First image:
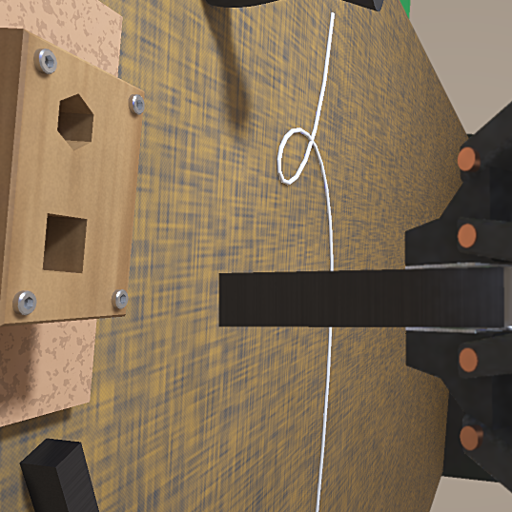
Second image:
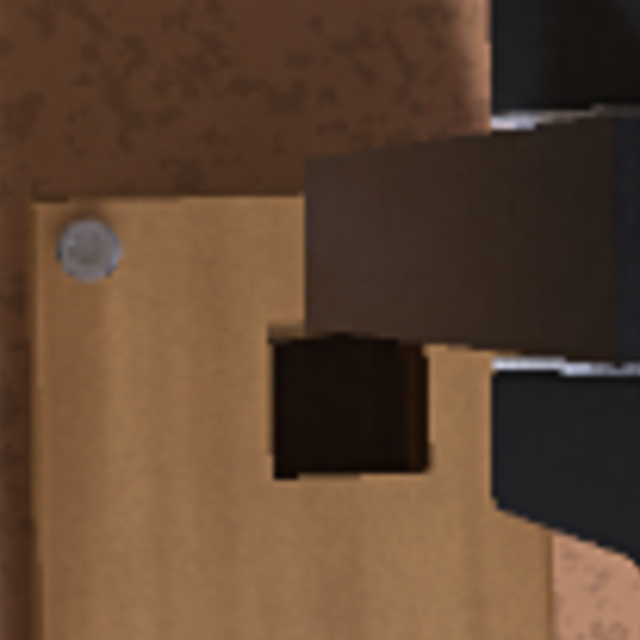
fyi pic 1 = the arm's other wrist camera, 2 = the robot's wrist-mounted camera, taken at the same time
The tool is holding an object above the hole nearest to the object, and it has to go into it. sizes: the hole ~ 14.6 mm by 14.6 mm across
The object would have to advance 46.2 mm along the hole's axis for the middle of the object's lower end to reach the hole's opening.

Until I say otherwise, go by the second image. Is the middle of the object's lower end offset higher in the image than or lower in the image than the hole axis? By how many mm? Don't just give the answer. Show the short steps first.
Tip at [387, 242], hole at [349, 397]
Gap along the axis ≈ 46.2 mm
Pushed straight in, it lands at [351, 289]
Its miss has a component of 108.0 px up in the image
Scale that way ≈ 10.62 px/mm
Offset = 108.0 / 10.62 = 10.2 mm
Final answer: Higher, 10.2 mm
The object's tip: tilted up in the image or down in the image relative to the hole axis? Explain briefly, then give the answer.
Tip at [387, 242]
50 mm back along its center line: [606, 240]
If it were straight, that would be at [451, 158]
The difference has a component of 76.5 px down in the image
At about 17.15 px/mm, that's 76.5 / 17.15 = 4.5 mm
Its rear end leans asin(4.5 / 50) = 5° that way, so its tip points up in the image
Final answer: Up
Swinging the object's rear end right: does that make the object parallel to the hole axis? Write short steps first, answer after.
Tip at [387, 242]
50 mm back along its center line: [606, 240]
If it were straight, that would be at [451, 158]
The difference has a component of 157.9 px right
At about 17.33 px/mm, that's 157.9 / 17.33 = 9.1 mm
Its rear end leans asin(9.1 / 50) = 10° that way, so its tip points left
Final answer: No
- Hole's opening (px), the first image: [65, 244]
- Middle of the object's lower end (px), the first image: [234, 299]
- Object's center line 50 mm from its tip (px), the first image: [426, 298]
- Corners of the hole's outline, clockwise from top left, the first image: [47, 213], [87, 219], [82, 273], [42, 272]
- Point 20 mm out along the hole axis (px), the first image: [139, 250]
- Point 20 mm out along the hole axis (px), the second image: [363, 388]
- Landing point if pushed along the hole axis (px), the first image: [60, 284]
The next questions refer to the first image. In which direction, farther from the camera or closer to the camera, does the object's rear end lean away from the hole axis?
Closer
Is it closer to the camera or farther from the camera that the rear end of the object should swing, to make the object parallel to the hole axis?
Farther
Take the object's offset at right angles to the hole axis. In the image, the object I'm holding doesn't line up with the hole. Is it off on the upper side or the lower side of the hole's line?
lower
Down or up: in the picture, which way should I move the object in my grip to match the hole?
up
